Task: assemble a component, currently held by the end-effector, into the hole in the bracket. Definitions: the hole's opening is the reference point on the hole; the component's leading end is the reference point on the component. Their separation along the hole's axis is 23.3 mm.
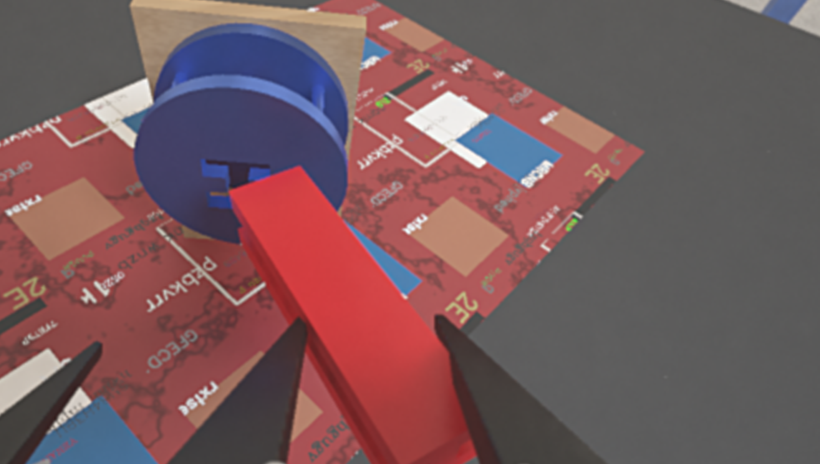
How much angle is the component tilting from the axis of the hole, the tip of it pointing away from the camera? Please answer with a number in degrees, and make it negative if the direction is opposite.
12

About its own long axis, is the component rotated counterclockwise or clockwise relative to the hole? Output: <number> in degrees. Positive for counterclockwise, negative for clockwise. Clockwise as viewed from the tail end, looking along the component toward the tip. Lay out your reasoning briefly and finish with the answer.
Across its tip, its midline runs from (235, 219) to (302, 194)
Matched to the hole, that would run from (235, 217) to (302, 197)
So it's rolled about 5° counterclockwise
So: 5

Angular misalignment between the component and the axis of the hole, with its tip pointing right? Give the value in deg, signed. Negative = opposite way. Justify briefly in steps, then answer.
Tip at (269, 207)
50 mm back along its center line: (336, 304)
If it were straight, that would be at (254, 327)
The difference has a component of 75.9 px right
At about 3.28 px/mm, that's 75.9 / 3.28 = 23.1 mm
Its tail end leans asin(23.1 / 50) = 28° that way, so its tip points left
So: -28

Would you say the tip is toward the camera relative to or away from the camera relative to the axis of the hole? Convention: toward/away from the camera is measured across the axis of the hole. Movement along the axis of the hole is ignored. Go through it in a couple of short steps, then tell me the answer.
Tip at (269, 207), hole at (237, 186)
Gap along the axis ≈ 23.3 mm
Pushed straight in, it lands at (275, 162)
Its miss has a component of 30.6 px toward the camera
Scale that way ≈ 1.84 px/mm
Offset = 30.6 / 1.84 = 16.6 mm
So: toward

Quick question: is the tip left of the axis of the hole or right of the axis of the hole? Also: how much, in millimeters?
right, 13.1 mm

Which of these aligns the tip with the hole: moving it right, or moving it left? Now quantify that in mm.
left, 13.1 mm
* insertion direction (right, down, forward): [0.02, -0.81, 0.59]
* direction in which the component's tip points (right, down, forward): [-0.48, -0.67, 0.57]
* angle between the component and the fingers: 41°
